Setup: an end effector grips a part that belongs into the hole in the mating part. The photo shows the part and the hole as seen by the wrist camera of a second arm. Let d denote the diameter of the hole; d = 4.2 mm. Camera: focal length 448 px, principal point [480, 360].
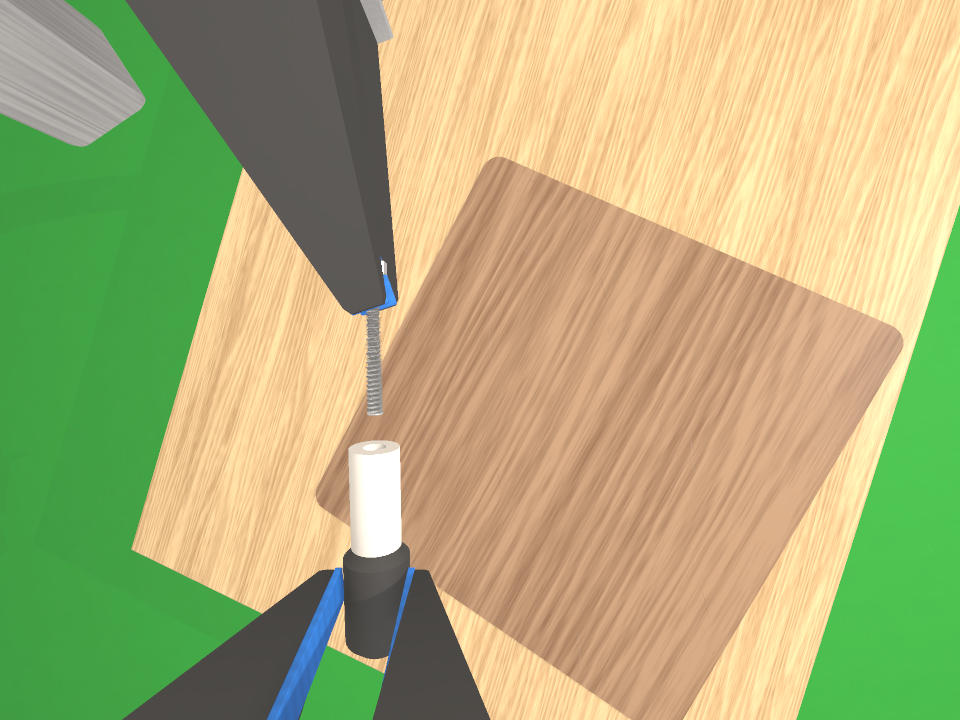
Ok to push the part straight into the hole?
Yes. It's lined up and straight, so guide it straight in.
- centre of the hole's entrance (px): [374, 447]
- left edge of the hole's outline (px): [362, 448]
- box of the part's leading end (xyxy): [366, 412, 383, 415]
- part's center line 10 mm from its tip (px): [373, 359]
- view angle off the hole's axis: 74°
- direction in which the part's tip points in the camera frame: [0.00, 1.00, 0.09]
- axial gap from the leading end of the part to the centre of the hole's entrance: 6 mm
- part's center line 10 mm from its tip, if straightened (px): [373, 359]
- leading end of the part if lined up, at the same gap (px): [373, 414]
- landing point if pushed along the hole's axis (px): [375, 446]
